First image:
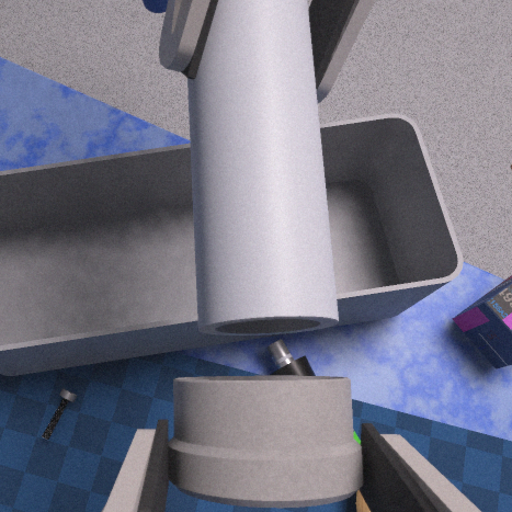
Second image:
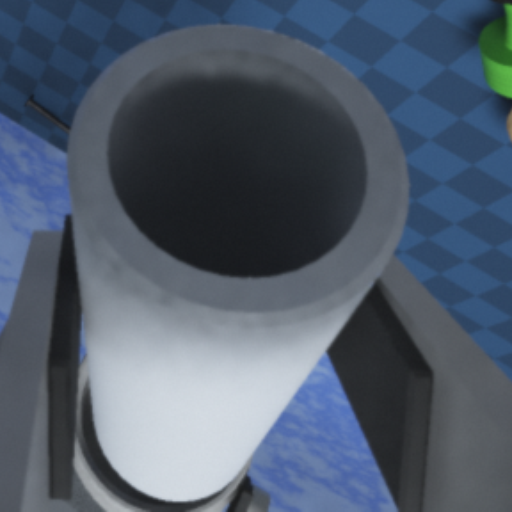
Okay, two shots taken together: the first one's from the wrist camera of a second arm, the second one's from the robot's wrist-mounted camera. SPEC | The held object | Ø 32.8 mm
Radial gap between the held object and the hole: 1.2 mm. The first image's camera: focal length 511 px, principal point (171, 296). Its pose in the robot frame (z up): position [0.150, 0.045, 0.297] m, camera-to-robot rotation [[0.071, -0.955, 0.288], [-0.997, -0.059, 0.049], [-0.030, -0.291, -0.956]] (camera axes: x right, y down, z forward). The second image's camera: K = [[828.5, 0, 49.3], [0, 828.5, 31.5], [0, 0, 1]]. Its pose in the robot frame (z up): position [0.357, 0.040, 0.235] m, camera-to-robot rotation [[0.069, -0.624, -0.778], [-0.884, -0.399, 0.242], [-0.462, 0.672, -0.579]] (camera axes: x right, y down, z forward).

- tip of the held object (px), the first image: (267, 327)
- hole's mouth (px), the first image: (259, 377)
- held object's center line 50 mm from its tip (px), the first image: (253, 134)
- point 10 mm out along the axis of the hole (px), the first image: (258, 335)
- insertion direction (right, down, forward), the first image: [0.01, 0.99, -0.13]
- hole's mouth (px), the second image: (161, 412)
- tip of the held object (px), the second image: (173, 409)
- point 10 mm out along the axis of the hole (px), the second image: (163, 404)
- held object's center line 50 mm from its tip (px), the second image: (190, 336)
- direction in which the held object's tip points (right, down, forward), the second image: [0.07, 0.59, 0.80]
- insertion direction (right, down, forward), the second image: [0.07, 0.53, 0.84]
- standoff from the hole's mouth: 12 mm
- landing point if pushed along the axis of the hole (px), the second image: (170, 418)
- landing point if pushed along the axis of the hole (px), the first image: (268, 377)
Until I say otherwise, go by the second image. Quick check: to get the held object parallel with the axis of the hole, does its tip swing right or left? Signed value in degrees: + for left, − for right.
0
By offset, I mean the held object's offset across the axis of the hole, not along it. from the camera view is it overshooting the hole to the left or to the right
to the right
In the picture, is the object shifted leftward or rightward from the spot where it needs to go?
It's shifted rightward.
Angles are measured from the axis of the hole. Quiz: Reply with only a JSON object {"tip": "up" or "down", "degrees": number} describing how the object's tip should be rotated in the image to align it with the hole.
{"tip": "up", "degrees": 4}
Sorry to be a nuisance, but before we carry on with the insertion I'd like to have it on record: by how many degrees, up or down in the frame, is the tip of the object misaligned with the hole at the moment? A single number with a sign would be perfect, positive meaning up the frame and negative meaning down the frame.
-4°
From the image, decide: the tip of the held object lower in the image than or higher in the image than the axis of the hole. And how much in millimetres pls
lower, 1 mm
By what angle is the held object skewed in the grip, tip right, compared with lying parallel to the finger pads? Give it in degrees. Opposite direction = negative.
1
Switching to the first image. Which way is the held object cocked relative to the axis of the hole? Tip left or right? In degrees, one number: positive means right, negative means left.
2
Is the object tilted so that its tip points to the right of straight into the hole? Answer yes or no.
yes
